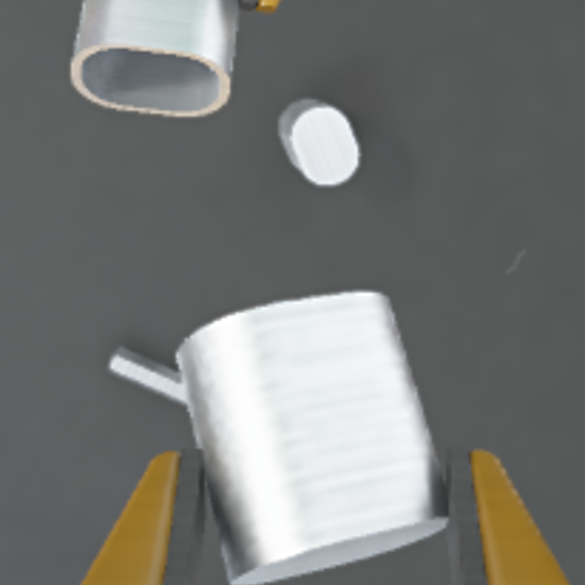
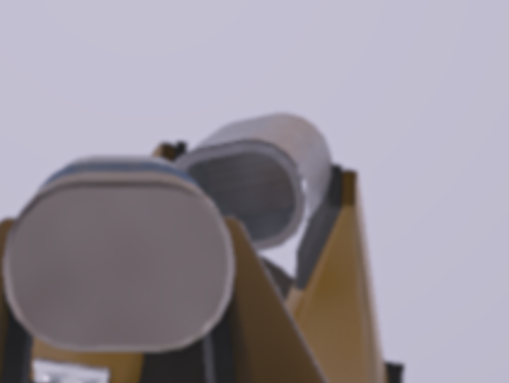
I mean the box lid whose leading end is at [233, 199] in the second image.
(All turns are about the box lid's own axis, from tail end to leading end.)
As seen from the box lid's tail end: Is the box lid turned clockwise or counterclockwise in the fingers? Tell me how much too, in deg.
Clockwise, 23 degrees
